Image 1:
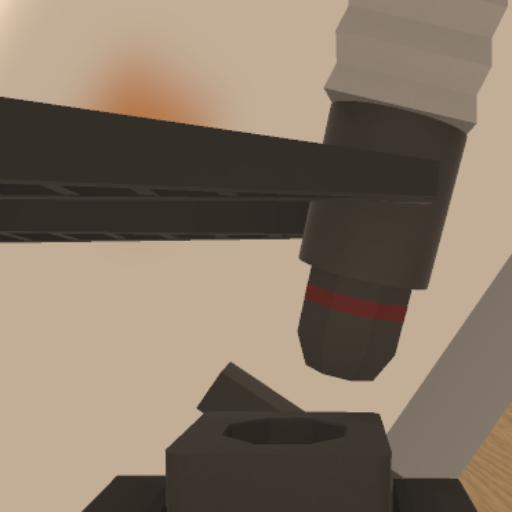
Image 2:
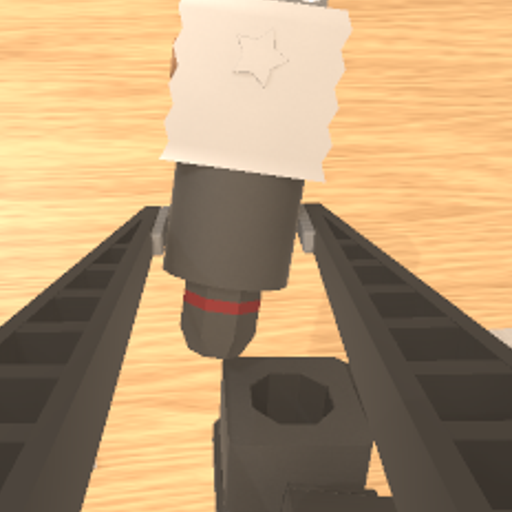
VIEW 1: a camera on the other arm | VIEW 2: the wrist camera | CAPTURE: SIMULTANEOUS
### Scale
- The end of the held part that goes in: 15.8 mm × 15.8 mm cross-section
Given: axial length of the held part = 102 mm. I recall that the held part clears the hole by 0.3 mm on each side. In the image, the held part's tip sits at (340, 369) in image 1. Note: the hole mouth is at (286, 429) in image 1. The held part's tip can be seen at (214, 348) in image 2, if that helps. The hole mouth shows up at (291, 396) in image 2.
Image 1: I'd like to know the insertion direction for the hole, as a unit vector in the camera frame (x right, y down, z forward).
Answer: [-0.01, 0.99, 0.13]

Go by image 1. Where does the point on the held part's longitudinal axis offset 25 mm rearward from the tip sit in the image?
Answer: (376, 215)

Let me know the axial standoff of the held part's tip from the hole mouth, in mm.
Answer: 6.6

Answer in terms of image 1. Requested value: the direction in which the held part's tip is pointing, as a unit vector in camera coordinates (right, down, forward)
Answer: [-0.22, 0.94, 0.24]

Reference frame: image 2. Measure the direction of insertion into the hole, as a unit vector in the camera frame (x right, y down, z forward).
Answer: [-0.03, 0.92, 0.39]

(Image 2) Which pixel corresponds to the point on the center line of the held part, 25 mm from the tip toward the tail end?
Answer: (231, 234)

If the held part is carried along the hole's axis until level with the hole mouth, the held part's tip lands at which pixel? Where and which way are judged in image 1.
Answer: (339, 409)

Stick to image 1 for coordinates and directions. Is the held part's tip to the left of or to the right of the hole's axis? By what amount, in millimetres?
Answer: 8.1 mm right

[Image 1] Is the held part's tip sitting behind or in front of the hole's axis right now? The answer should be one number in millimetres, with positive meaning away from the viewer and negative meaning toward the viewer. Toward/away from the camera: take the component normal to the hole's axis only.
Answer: 15.8

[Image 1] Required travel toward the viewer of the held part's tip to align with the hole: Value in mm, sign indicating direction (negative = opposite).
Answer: 15.8

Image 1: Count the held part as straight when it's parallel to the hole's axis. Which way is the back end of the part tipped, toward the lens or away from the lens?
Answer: Toward the lens

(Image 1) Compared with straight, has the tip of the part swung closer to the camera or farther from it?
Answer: farther

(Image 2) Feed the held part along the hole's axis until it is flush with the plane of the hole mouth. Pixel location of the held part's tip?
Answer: (213, 373)

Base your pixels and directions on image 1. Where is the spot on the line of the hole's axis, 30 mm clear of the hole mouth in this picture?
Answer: (286, 210)

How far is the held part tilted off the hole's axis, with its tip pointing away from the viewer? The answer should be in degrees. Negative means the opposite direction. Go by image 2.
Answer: -13.3

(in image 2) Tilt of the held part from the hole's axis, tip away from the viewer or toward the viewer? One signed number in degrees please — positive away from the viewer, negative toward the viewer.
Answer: -13.3
